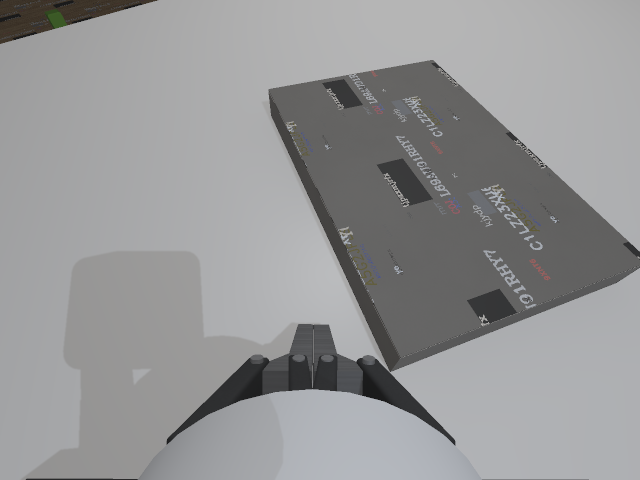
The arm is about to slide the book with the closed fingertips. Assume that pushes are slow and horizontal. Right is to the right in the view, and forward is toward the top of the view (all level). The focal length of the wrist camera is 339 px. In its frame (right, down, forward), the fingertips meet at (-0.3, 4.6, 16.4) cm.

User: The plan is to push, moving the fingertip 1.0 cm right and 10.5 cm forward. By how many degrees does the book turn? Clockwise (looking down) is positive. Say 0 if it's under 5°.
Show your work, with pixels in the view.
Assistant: The push goes from (313, 334) to (329, 179).
In the view, it goes mostly up.
The center of mass is at (417, 172).
The push's line passes left of the center of mass.
Pushing up, left of the center of mass, turns it clockwise.
Answer: 10

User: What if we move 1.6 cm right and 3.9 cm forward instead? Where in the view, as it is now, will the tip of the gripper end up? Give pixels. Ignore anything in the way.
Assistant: (343, 265)
